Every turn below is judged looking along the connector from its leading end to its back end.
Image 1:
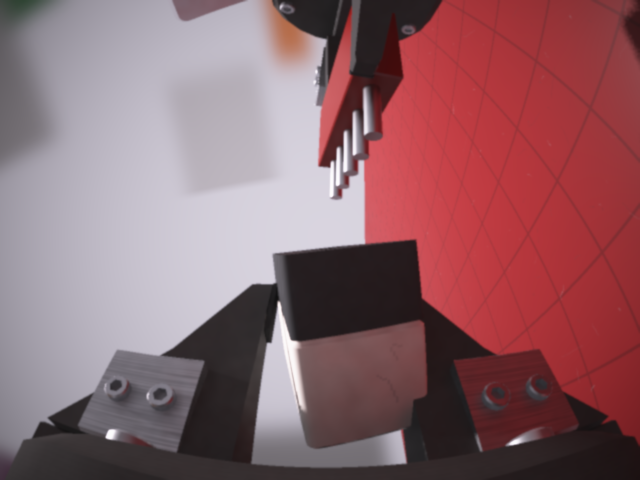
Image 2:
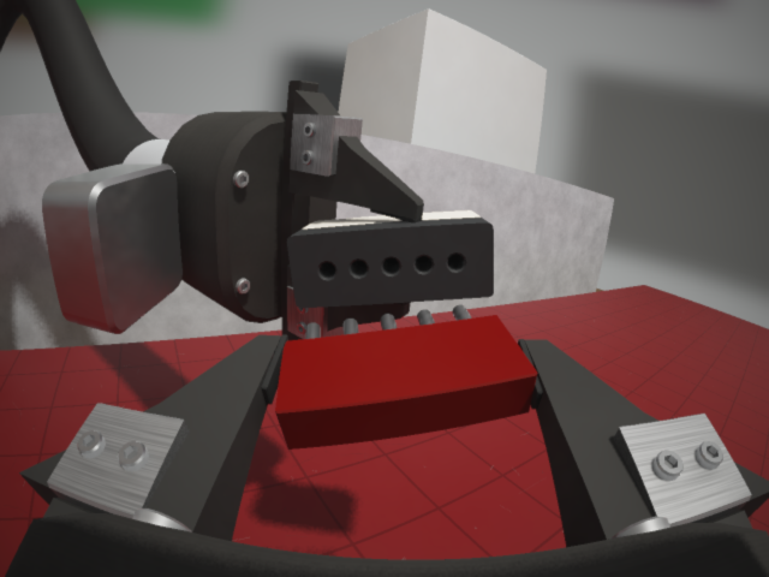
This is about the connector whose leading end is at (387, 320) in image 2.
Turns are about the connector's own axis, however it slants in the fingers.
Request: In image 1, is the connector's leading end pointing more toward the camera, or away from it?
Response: toward
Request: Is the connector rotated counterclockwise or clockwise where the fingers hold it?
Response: clockwise
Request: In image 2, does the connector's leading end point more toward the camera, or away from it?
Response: away
